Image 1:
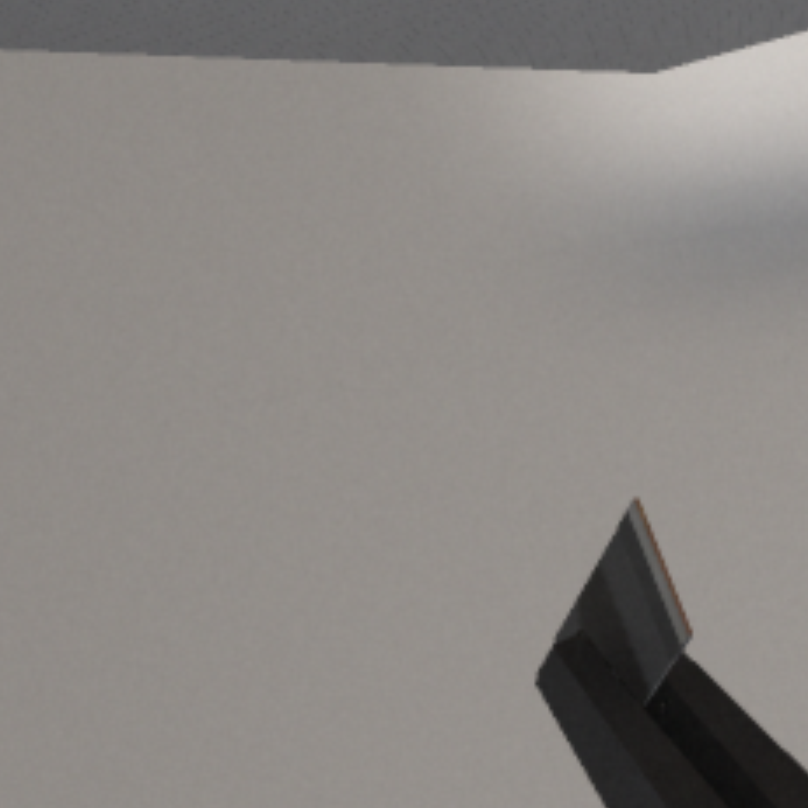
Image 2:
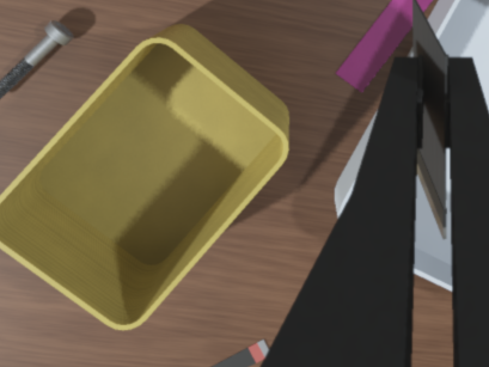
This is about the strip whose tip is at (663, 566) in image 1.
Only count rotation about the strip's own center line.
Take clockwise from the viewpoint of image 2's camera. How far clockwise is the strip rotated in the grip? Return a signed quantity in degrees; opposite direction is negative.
-17
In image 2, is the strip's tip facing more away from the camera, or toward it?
Away
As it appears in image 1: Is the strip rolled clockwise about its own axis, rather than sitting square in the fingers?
Yes
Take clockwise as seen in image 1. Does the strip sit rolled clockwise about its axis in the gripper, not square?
Yes
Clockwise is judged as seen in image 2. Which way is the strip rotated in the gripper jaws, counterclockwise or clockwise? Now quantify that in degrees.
17 degrees counterclockwise
